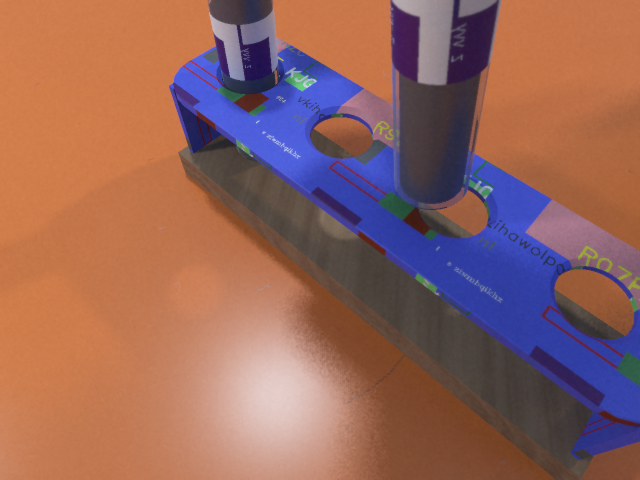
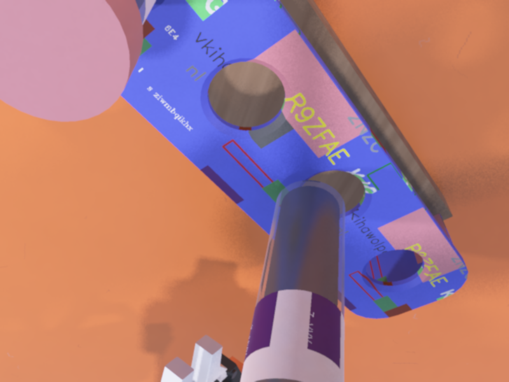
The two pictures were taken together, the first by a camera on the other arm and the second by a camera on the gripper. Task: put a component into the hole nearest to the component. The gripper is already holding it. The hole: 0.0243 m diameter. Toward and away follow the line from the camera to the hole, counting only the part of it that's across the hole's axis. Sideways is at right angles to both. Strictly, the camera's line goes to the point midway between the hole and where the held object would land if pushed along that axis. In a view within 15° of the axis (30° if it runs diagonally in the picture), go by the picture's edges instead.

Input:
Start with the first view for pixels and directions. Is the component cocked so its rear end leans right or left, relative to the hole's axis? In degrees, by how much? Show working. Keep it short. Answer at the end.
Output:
Tip at (430, 183)
50 mm back along its center line: (441, 44)
If it were straight, that would be at (474, 47)
The difference has a component of 32.4 px left
At about 4.25 px/mm, that's 32.4 / 4.25 = 7.6 mm
Its rear end leans asin(7.6 / 50) = 9° that way, so its tip points right
Answer: Left, 9 degrees
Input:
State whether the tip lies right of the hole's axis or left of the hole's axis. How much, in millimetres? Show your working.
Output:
Tip at (430, 183), hole at (455, 204)
Gap along the axis ≈ 8.1 mm
Pushed straight in, it lands at (426, 198)
Its miss has a component of 29.7 px left
Scale that way ≈ 3.01 px/mm
Offset = 29.7 / 3.01 = 9.9 mm
Answer: Left, 9.9 mm
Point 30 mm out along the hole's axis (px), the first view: (481, 141)
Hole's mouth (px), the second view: (332, 199)
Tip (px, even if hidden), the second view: (310, 206)
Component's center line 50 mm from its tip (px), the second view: (297, 327)
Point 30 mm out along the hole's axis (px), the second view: (343, 263)
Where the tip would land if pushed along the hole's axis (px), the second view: (308, 190)
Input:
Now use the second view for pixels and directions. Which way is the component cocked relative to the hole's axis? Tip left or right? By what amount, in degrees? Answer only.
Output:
Right, 7 degrees
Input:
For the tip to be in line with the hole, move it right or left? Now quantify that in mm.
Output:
Right, 8.1 mm
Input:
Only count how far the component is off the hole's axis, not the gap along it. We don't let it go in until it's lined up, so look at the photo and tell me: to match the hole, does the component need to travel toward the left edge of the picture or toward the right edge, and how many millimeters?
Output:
Toward the right edge, 8.1 mm
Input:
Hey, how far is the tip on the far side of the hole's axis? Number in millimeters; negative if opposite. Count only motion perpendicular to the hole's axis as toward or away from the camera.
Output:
-5.9
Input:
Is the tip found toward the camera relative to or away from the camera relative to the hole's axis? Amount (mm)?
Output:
Toward, 5.9 mm
